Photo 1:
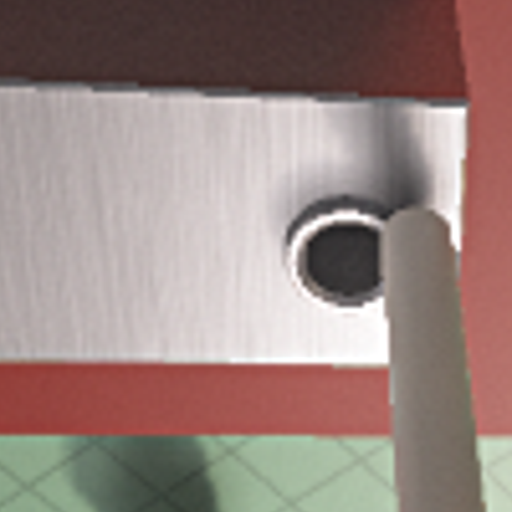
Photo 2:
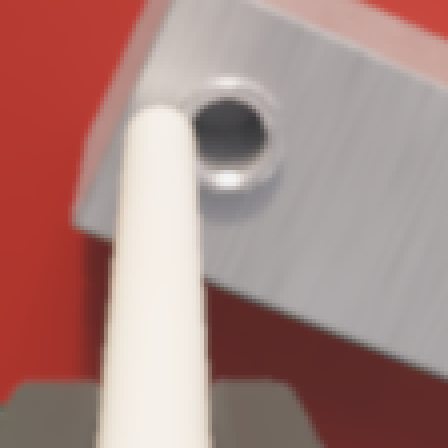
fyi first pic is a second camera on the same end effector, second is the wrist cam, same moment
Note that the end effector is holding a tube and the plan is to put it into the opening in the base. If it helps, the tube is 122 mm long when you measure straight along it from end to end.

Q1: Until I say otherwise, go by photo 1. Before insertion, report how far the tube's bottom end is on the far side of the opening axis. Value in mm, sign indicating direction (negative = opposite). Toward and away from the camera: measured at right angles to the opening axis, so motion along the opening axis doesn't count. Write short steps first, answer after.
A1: Photo 1: tip at [417, 239], opening at [348, 264]
Photo 2: tip at [159, 140], opening at [228, 137]
Let g be the gap along the axis, d the offset away from photo 1's camera, and s the offset to the right in photo 1
s ≈ 8.1 mm
In photo 1 it looks -2.9 mm out along the axis: 0.54 g + 0.84 d - 0.03 s = -2.9
In photo 2 it looks -0.8 mm out along the axis: 0.26 g - 0.86 d - 0.44 s = -0.8
Solving: g = 0.1 mm, d = -3.2 mm
Answer: -3.2
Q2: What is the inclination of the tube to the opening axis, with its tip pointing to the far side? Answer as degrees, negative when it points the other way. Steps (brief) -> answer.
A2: If it were straight, the tube would be seen about 32° from end-on
It's seen about 32° from end-on
Its back end leans 32 - 32 = 0°
Answer: 0
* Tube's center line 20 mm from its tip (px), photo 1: [426, 338]
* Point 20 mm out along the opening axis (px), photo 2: [233, 181]
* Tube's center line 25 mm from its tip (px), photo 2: [158, 197]
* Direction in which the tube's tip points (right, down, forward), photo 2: [-0.11, -0.28, 0.95]
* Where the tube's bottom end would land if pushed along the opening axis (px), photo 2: [159, 140]
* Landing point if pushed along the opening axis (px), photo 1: [417, 238]
